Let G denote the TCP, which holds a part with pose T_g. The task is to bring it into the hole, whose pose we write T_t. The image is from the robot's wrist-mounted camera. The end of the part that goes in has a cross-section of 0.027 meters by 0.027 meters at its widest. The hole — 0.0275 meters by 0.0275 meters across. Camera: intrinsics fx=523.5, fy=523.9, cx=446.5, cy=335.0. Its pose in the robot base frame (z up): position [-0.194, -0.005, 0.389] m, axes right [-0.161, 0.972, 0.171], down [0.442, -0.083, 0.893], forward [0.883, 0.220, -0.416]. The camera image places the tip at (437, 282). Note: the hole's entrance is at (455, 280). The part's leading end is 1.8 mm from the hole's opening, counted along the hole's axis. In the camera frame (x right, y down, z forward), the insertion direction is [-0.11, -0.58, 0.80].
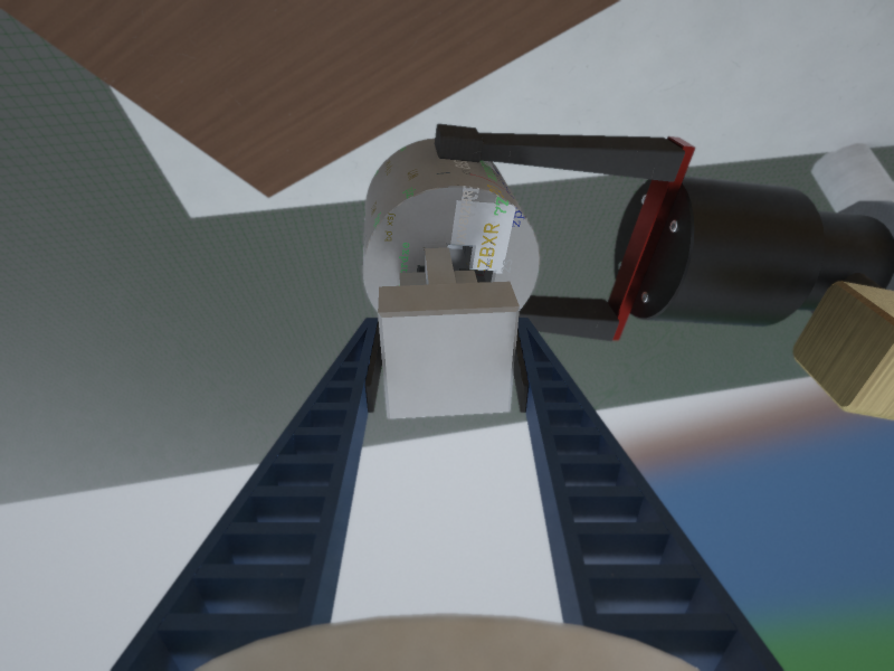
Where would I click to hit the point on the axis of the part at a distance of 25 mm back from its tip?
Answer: (442, 318)
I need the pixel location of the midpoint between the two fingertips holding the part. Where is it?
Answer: (446, 330)
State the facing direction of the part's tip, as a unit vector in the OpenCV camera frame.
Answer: [-0.08, -0.56, 0.83]
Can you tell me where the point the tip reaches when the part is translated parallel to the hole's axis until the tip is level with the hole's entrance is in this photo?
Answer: (436, 279)
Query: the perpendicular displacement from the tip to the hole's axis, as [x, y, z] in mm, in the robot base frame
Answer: [0.0, 7.0, 0.9]
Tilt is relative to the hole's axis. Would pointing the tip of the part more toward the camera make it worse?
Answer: No
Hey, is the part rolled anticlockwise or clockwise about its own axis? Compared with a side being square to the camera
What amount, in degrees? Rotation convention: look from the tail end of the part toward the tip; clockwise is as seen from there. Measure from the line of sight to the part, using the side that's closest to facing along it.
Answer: Clockwise, 7 degrees
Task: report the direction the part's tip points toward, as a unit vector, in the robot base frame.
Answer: [0.50, 0.15, -0.86]
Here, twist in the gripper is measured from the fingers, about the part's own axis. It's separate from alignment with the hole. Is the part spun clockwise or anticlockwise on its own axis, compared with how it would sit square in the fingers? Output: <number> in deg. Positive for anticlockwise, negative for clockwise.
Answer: 0
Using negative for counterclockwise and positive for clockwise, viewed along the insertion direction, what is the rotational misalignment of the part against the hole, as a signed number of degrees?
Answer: -7°
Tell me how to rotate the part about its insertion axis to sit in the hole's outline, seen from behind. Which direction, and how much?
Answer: Clockwise, 7 degrees
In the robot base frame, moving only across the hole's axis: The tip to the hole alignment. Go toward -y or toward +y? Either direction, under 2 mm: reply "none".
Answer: +y
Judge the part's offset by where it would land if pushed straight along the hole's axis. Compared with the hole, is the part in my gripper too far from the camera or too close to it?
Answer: It's too close to the camera.
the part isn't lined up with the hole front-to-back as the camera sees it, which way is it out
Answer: forward, toward the camera
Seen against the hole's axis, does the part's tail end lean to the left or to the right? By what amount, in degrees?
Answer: Left, 1 degree
